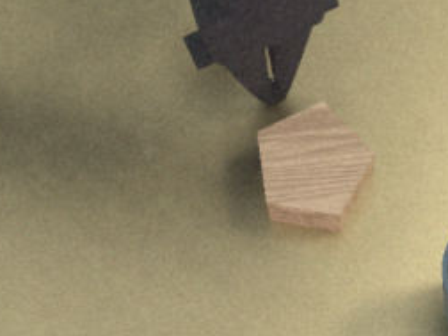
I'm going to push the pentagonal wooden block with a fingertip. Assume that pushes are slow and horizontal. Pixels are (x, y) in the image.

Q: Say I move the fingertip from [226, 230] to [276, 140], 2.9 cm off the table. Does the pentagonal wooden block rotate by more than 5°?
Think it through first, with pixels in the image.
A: In the image, it goes mostly up.
The center of mass is at [313, 170].
The push's line passes left of the center of mass.
Pushing up, left of the center of mass, turns it clockwise.
Answer: Yes.
